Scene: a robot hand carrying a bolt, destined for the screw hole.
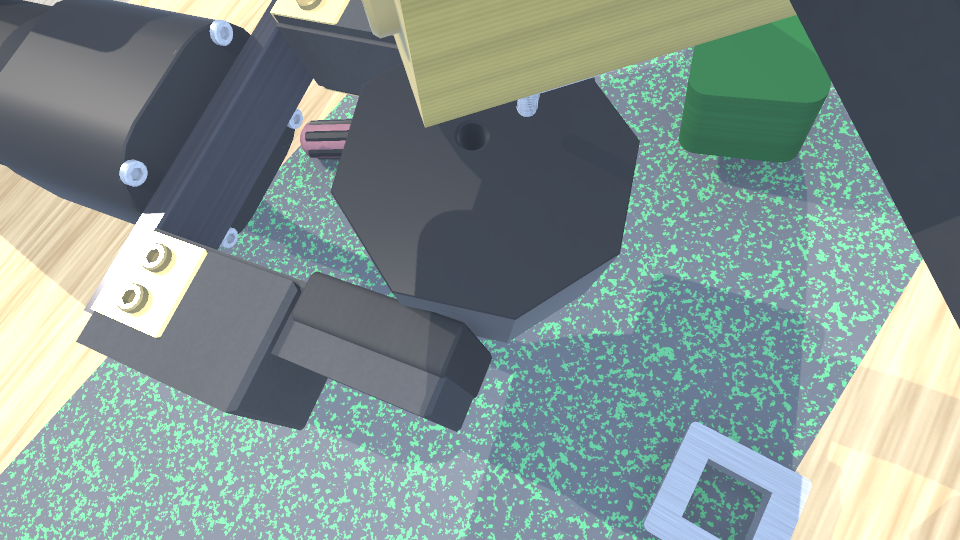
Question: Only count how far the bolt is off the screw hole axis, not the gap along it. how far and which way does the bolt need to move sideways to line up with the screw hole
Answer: 7.8 mm left

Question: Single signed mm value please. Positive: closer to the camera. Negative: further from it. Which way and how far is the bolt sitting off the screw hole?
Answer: -2.9

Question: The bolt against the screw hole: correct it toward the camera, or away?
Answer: toward the camera

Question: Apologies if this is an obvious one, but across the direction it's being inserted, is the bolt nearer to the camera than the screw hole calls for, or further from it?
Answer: further
